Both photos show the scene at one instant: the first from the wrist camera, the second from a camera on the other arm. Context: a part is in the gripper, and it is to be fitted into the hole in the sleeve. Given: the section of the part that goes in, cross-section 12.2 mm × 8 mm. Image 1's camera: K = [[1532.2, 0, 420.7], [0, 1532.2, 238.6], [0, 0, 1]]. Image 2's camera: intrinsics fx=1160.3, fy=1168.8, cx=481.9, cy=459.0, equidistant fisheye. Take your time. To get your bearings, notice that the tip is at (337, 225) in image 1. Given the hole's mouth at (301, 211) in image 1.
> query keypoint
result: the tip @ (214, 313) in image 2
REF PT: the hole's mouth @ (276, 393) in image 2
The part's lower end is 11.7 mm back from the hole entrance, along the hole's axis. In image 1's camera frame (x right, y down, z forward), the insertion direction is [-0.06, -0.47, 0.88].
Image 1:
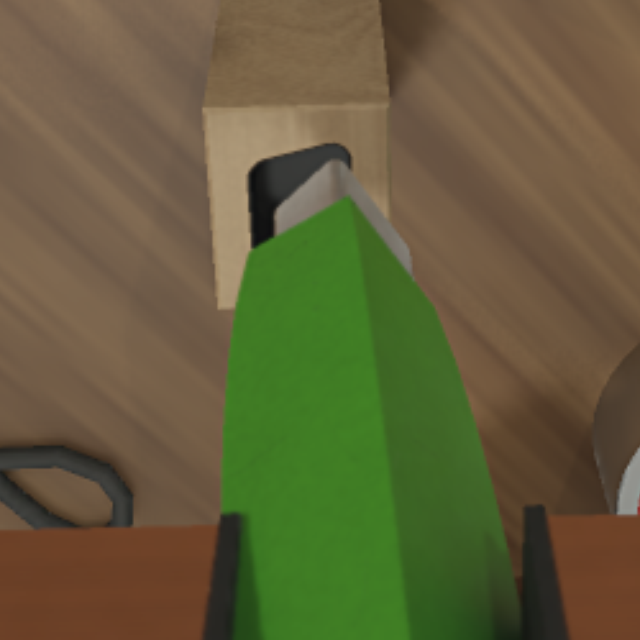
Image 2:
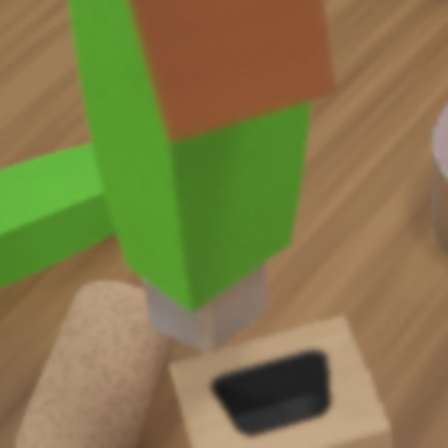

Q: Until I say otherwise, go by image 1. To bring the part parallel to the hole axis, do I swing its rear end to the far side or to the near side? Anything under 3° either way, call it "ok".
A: Near side
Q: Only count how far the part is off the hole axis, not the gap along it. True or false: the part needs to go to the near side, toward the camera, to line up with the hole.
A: False
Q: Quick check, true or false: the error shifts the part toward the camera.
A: True
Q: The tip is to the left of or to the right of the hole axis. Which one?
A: Right
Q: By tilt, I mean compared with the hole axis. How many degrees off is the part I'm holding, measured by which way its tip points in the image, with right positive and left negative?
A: -2.8°
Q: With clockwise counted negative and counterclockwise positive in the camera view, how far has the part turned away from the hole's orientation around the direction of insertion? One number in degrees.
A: +31.0°
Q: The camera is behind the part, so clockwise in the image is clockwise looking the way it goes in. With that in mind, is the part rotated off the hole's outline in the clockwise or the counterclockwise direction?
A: It's rotated off in the counterclockwise direction.
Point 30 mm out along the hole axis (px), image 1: (297, 387)
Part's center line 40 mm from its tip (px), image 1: (374, 563)
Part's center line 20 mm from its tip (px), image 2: (203, 161)
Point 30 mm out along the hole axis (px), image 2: (241, 197)
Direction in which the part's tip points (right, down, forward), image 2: [-0.11, 0.61, 0.79]
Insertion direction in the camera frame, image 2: [-0.03, 0.55, 0.84]
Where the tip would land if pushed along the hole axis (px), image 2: (230, 381)
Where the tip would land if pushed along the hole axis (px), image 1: (335, 167)
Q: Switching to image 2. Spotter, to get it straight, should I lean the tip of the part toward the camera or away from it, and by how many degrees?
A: Away from the camera, 3.1°
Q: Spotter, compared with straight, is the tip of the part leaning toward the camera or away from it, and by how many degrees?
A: Toward the camera, 3.1°
